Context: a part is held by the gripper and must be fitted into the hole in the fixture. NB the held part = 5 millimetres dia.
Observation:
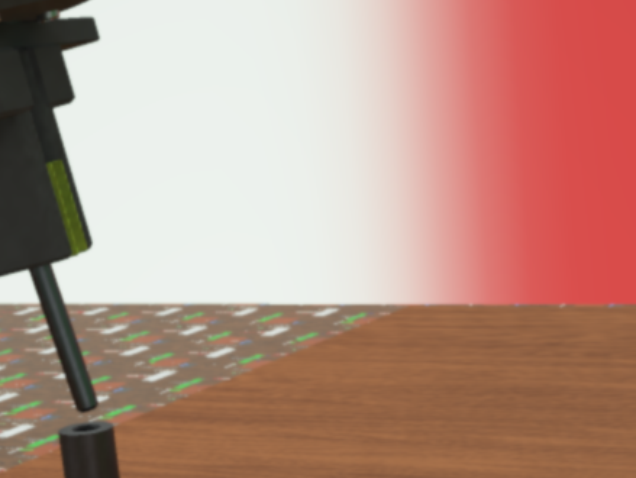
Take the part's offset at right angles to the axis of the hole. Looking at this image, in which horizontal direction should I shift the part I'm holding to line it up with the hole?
To the left.

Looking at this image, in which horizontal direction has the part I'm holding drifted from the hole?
To the right.

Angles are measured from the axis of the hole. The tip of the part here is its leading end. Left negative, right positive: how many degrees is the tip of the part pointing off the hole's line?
11°

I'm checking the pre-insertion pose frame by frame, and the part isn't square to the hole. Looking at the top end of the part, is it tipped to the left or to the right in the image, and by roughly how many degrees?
To the left, about 11°

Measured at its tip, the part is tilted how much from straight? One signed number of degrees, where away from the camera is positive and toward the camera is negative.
-6°
